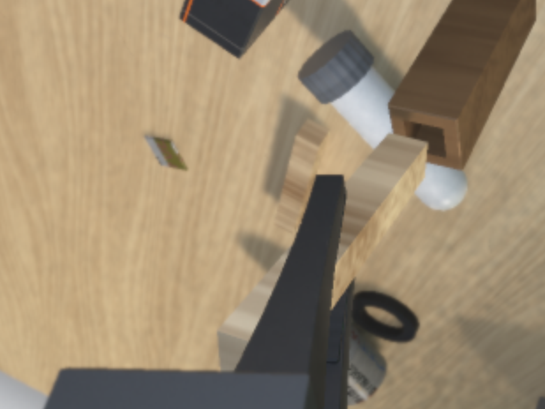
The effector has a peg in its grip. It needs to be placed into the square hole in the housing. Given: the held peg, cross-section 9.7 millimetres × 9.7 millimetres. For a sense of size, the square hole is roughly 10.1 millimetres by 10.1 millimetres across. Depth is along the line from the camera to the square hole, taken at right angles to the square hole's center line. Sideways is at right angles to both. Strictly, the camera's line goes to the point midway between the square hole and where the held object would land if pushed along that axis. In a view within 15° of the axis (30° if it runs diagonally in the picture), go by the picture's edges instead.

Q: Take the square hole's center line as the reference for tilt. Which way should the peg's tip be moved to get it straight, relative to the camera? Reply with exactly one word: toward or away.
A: toward

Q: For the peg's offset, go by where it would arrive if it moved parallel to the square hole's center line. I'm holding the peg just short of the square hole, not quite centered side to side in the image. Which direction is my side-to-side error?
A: Leftward.

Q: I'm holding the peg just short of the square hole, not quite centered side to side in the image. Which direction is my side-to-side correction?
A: Rightward.

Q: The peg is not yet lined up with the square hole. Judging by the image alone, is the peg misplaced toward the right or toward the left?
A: Toward the left
